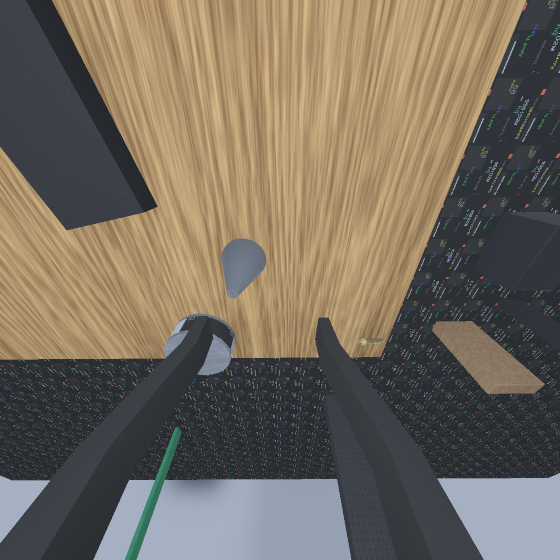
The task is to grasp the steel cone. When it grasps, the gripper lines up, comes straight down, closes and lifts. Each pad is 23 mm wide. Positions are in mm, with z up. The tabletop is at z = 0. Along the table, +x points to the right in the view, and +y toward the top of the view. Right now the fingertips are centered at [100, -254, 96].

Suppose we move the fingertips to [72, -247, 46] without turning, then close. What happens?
It's held firmly, and lifts cleanly.

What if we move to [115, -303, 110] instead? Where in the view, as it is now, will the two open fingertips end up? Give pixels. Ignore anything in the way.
[235, 383] and [331, 383]

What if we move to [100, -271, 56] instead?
[226, 309] and [308, 310]

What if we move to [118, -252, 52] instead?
[244, 291] and [329, 293]

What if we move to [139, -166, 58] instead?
[261, 194] and [377, 196]
